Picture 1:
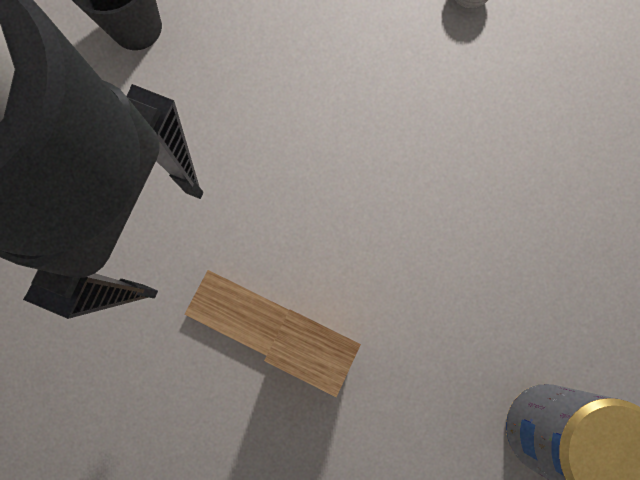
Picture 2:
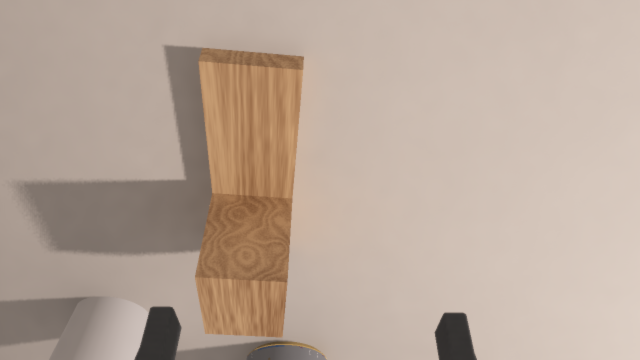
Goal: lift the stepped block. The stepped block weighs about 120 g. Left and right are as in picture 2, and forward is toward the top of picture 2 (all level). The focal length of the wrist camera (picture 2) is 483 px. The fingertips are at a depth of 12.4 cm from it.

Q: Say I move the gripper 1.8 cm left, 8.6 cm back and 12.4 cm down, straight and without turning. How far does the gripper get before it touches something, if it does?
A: About 13.6 cm

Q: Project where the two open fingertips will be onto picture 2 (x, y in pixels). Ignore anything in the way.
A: (224, 181) and (344, 184)
